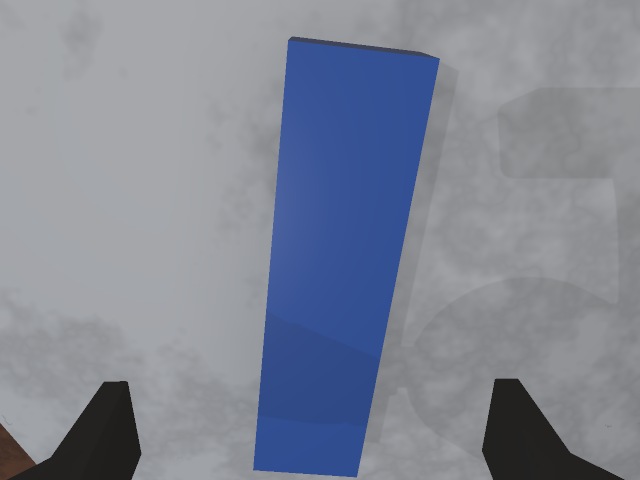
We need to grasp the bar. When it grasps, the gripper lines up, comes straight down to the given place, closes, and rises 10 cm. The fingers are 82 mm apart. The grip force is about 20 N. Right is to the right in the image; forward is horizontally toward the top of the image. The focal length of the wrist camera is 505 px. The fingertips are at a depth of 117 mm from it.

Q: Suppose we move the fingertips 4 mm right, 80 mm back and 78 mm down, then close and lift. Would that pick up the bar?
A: Yes.
